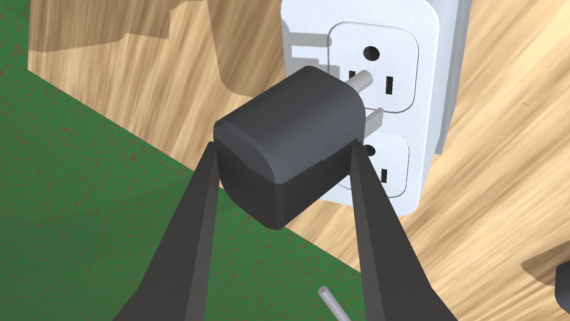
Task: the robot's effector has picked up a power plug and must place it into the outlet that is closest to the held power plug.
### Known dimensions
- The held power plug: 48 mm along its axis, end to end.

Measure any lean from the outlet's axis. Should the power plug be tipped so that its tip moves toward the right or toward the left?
Its tip should move toward the left.
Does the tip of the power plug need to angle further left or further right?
Further left
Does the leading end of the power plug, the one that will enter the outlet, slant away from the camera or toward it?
toward
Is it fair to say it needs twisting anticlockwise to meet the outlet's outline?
Yes
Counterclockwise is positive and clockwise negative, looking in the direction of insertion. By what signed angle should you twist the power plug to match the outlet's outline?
+4°
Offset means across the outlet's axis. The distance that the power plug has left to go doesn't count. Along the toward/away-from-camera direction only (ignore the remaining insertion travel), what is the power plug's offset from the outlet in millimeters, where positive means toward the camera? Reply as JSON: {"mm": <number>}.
{"mm": 6}
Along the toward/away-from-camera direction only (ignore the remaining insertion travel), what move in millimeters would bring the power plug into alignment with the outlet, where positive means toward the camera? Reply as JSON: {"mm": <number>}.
{"mm": -6}
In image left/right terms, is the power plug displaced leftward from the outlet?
No
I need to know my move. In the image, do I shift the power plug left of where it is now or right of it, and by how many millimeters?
Left of it, 2 mm
